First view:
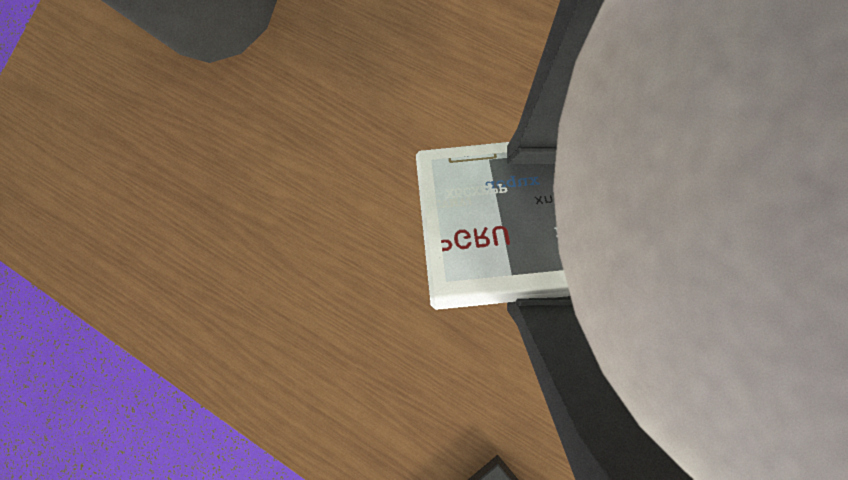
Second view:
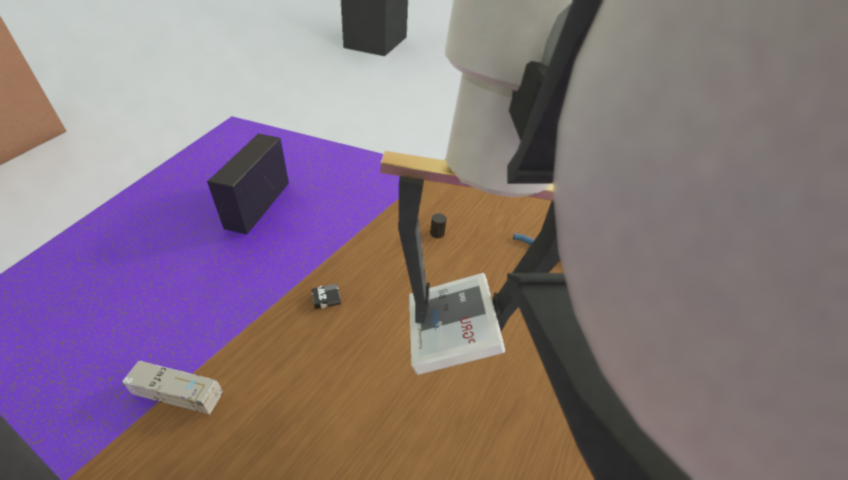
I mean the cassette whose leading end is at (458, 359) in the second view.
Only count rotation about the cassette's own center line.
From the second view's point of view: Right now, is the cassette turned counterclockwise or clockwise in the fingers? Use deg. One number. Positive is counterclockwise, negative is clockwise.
27.0
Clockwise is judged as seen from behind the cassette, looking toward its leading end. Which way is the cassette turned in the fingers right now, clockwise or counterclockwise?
clockwise
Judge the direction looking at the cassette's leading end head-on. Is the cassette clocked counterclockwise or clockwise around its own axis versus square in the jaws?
counterclockwise
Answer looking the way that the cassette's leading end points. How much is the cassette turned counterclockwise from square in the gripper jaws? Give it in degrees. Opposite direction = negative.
-27.0
